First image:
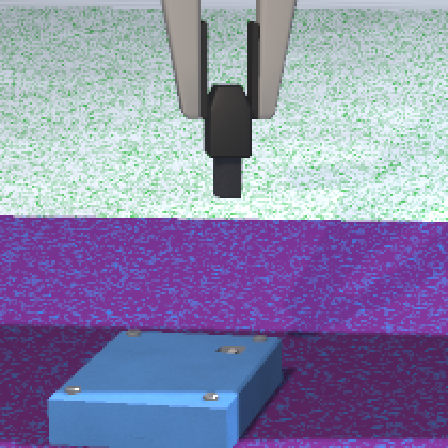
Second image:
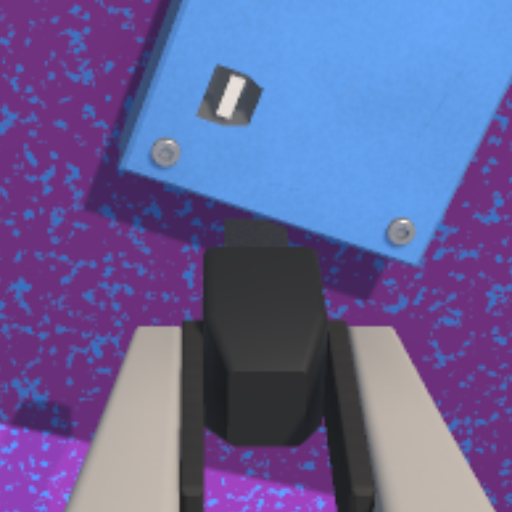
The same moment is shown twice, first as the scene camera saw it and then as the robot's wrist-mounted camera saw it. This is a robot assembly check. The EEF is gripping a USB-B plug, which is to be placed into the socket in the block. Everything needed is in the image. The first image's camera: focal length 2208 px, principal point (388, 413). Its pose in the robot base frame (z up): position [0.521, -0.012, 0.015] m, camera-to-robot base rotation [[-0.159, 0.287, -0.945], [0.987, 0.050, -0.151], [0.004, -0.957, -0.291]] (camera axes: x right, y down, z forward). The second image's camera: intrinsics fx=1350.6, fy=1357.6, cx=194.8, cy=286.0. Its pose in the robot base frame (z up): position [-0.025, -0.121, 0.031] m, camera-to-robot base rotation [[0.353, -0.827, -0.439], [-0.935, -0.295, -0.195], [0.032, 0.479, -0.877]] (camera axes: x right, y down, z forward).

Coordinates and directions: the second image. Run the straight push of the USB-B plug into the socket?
Not yet. Tilt the USB-B plug's back end 2.2 deg right and 2.4 deg to the near side, pivoting on its tip. Roll it 20.7 deg clockwise, as seen from its back end. Move the USB-B plug 1 mm to the near side. Then push it straight in.

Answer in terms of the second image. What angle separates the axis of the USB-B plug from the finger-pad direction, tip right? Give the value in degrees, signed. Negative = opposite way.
0.0
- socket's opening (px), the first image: (231, 349)
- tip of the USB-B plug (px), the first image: (226, 196)
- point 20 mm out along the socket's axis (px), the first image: (230, 282)
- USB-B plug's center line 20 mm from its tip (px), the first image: (227, 126)
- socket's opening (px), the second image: (231, 99)
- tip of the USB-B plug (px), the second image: (254, 247)
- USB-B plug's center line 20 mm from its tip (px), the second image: (261, 343)
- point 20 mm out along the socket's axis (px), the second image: (239, 153)
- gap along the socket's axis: 45 mm
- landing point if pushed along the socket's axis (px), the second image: (233, 107)
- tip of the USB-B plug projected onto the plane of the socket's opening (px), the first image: (229, 348)
